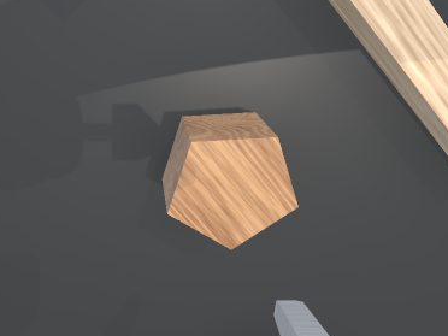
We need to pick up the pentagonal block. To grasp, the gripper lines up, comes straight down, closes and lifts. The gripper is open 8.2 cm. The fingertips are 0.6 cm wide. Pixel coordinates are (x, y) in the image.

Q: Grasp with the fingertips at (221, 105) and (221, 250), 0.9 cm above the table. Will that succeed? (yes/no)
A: yes
